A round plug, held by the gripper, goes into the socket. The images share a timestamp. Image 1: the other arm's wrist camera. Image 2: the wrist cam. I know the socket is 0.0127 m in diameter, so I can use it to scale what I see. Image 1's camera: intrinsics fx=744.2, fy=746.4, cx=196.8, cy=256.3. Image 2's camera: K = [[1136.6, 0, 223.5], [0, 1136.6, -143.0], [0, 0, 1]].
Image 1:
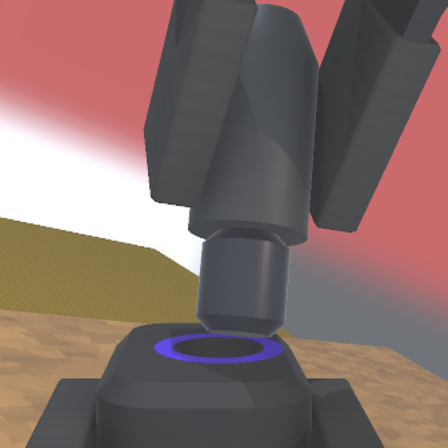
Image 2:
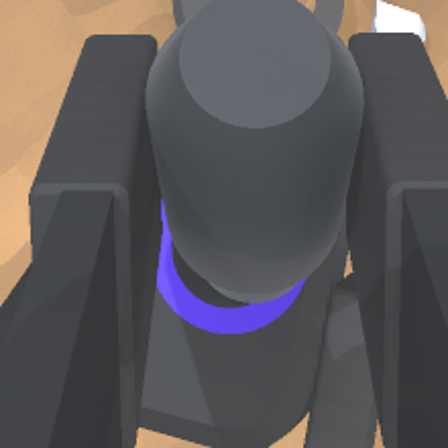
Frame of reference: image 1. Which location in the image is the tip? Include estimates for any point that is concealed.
(239, 334)
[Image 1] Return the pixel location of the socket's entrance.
(218, 347)
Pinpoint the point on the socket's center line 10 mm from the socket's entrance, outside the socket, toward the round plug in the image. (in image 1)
(218, 274)
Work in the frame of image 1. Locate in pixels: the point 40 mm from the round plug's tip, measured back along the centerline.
(261, 61)
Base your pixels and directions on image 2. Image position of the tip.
(253, 246)
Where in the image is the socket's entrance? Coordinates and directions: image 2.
(229, 244)
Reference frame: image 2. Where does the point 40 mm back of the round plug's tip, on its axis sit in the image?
(254, 90)
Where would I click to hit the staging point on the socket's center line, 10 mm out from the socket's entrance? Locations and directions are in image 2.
(211, 241)
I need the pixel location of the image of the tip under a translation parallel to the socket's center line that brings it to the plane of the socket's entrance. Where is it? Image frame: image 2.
(255, 246)
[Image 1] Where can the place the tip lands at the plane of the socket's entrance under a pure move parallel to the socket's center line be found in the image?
(239, 346)
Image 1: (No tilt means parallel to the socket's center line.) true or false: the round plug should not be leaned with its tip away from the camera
false
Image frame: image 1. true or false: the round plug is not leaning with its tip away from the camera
true
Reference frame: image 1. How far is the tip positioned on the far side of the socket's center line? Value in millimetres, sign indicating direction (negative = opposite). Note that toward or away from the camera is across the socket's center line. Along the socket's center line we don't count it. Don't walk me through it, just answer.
1
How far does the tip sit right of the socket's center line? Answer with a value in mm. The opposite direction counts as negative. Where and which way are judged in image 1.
3
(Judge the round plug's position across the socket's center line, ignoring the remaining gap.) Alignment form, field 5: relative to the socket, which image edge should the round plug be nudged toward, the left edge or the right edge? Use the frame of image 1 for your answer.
Left edge
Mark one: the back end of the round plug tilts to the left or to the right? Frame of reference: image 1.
right
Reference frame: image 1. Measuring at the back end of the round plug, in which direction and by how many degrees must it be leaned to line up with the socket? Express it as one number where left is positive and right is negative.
+5°
